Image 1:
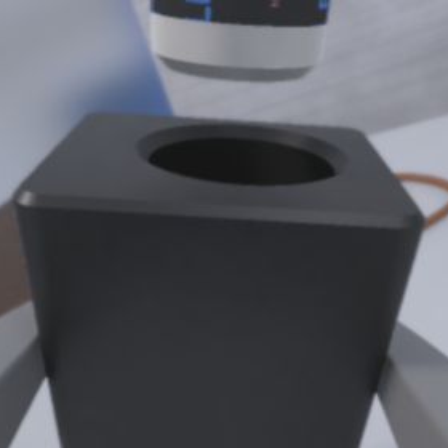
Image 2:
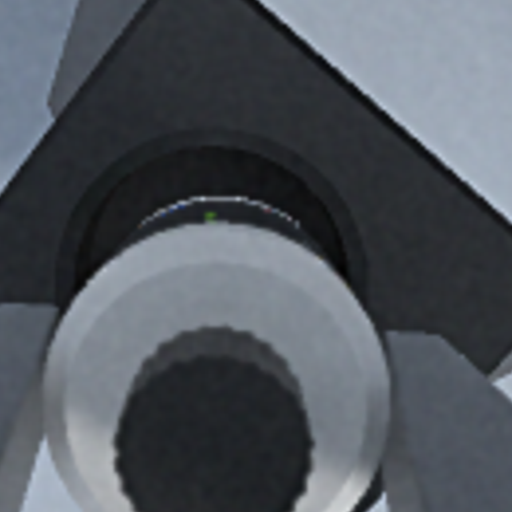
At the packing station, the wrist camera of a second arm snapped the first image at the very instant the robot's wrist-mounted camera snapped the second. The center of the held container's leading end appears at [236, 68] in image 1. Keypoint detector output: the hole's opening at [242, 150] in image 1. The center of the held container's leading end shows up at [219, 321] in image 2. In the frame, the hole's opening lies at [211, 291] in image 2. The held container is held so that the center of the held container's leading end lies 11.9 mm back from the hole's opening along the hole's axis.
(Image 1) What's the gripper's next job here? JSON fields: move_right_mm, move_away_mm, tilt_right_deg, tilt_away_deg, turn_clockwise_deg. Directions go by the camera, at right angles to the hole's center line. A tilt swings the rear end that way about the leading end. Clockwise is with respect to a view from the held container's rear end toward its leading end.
{"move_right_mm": 1.9, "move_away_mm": -0.5, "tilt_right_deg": 0, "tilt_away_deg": 0, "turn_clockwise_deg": 0}
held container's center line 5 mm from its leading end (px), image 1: [238, 30]
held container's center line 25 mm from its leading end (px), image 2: [217, 363]
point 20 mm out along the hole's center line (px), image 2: [207, 316]
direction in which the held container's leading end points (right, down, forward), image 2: [0.01, -0.28, 0.96]
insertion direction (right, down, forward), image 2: [0.02, -0.28, 0.96]
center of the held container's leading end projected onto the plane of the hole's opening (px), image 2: [220, 305]
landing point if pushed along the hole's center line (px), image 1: [231, 148]
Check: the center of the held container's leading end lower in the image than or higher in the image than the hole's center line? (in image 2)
lower
